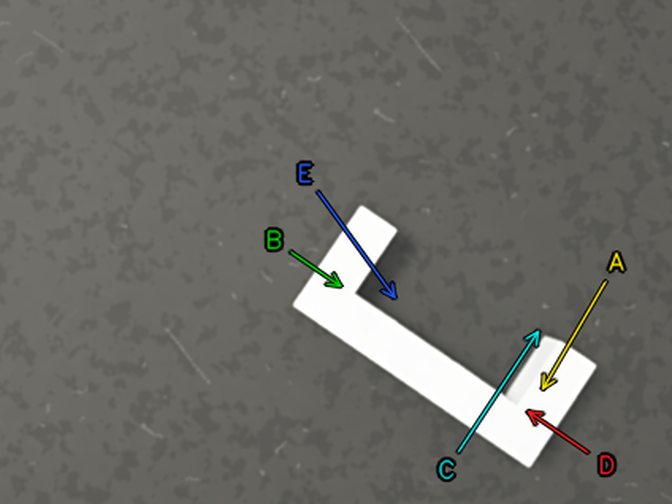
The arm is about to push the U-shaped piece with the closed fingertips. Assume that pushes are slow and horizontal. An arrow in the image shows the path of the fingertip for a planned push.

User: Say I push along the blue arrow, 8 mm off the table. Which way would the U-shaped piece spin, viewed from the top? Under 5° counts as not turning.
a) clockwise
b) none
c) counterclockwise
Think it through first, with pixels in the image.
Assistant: The push goes from (318, 191) to (394, 297).
In the image, it goes mostly down.
The center of mass is at (431, 346).
The push's line passes through the center of mass.
Pushing down, through the center of mass, slides it with almost no turn.
Answer: b
